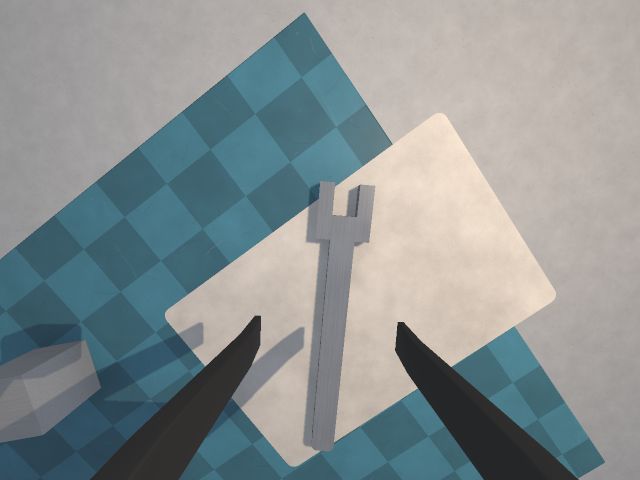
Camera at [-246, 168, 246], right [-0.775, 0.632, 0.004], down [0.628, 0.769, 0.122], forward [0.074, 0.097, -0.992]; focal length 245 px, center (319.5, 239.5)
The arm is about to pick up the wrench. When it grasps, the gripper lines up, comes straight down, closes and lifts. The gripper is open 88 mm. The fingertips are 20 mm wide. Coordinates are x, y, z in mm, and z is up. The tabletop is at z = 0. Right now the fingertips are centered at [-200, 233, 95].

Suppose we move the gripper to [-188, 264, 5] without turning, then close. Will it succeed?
Yes
